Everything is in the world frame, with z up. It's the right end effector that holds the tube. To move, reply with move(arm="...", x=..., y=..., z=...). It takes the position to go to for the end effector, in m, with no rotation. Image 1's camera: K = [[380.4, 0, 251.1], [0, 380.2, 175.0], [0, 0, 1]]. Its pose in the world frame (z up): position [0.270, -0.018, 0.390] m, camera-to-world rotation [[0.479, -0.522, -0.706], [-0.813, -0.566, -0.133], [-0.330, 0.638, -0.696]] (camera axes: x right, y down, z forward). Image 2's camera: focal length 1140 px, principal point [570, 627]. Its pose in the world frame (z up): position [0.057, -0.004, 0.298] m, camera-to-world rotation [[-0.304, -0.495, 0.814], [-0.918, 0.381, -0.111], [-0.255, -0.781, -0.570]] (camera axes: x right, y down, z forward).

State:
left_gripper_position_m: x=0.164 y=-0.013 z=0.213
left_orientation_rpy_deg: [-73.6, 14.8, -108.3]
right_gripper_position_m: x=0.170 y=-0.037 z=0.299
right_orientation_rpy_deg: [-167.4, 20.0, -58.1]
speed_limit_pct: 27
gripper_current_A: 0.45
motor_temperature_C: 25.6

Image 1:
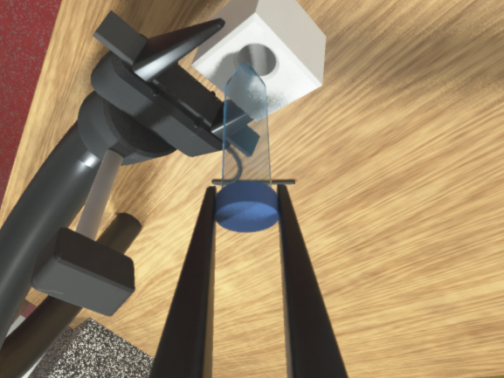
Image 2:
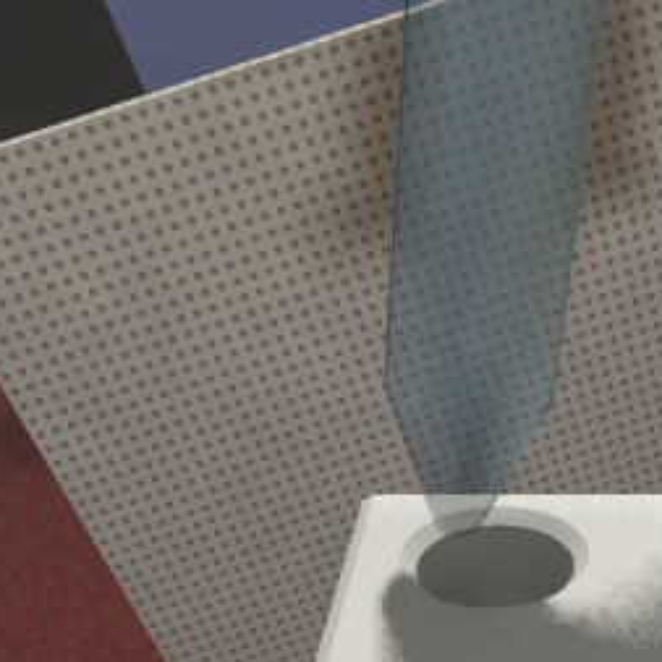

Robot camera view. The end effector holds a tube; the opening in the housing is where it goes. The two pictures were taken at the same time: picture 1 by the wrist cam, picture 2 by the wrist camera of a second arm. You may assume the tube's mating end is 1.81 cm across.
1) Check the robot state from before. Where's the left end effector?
x=0.164 y=-0.013 z=0.213
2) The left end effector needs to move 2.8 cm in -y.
move(arm="left", x=0.164, y=-0.041, z=0.213)
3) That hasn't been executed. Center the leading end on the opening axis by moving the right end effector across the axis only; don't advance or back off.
move(arm="right", x=0.171, y=-0.041, z=0.298)
